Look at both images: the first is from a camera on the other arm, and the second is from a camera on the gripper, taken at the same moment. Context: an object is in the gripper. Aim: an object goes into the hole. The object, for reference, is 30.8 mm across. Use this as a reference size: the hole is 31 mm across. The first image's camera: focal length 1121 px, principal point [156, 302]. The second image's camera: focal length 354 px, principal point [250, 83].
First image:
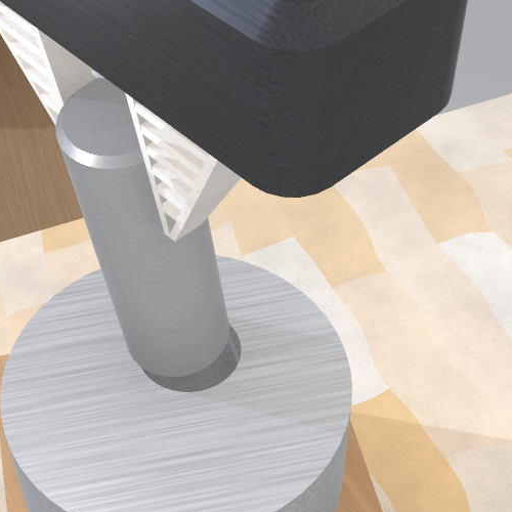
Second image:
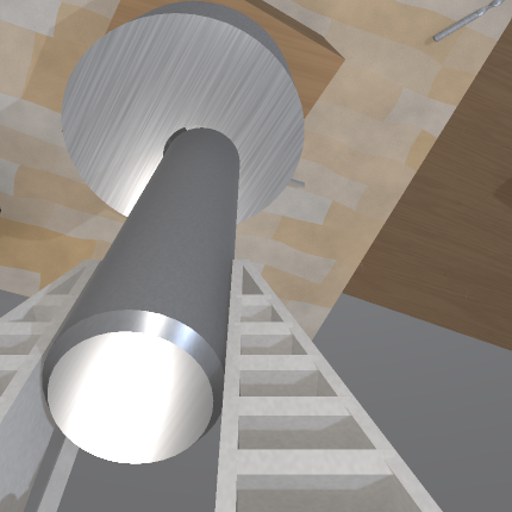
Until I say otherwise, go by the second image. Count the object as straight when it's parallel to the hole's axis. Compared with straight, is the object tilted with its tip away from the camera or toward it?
It's tilted with its tip away from the camera.
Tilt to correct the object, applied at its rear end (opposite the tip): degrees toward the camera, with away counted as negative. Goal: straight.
-7.1°
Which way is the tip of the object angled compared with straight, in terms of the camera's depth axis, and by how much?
Away from the camera, 7.1°
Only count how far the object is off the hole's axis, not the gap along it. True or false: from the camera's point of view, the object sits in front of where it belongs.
True
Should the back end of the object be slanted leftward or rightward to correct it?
It should be slanted rightward.
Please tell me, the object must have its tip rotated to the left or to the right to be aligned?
To the left.
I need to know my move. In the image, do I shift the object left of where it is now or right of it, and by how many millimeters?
Left of it, 2.3 mm
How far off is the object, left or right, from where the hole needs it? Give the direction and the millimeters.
2.3 mm right
